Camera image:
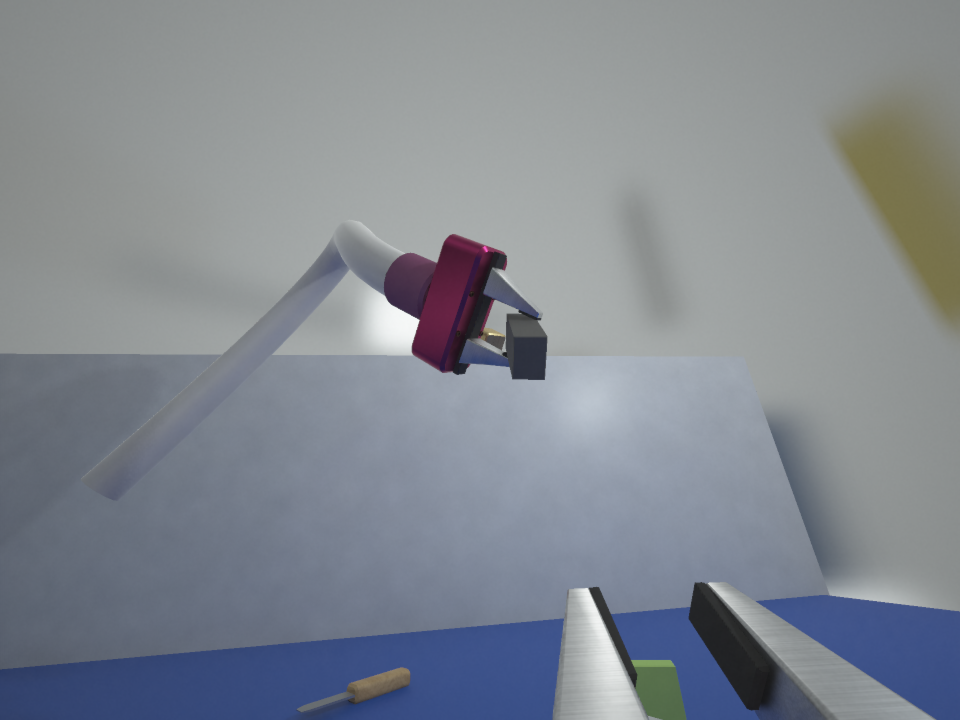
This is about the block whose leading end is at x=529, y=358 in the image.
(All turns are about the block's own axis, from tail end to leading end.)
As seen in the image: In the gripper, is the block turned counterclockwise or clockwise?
counterclockwise
